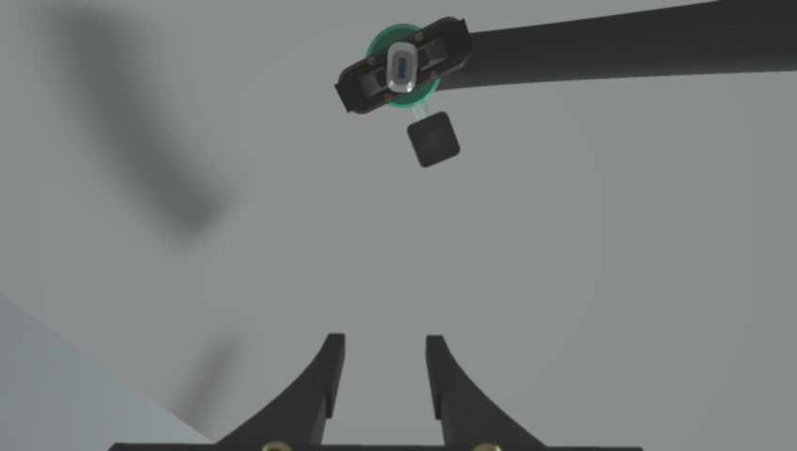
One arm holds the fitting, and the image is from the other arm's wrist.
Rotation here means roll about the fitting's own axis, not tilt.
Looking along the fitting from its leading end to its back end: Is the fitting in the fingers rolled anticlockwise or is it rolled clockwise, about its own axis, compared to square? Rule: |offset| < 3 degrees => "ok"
Clockwise
